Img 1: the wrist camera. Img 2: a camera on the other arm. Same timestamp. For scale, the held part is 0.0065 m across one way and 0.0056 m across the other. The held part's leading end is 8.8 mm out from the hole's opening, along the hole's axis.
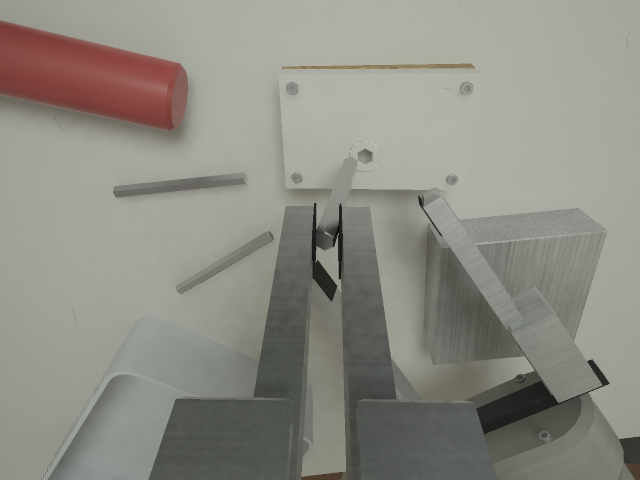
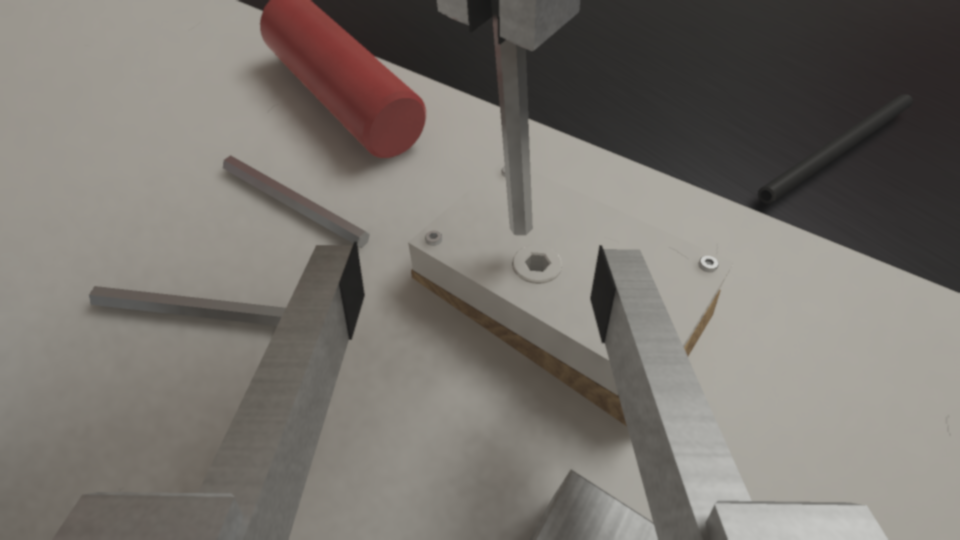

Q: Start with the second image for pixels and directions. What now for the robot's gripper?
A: Swing the held part's rear end 5 degrees right and 4 degrees closer to the camera, pivoting on its tip. Shift the held part 5.2 mm right and 3.6 mm closer to the camera. Then guide it straight in.
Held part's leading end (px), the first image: [350, 163]
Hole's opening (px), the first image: [365, 157]
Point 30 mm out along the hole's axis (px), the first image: [367, 184]
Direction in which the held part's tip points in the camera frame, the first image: [0.16, -0.48, 0.86]
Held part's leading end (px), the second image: [521, 229]
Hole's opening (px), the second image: [537, 261]
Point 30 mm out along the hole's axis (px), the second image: [545, 179]
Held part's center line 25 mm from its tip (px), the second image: [516, 151]
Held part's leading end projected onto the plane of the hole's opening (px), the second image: [519, 251]
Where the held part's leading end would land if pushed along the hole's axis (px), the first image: [350, 156]
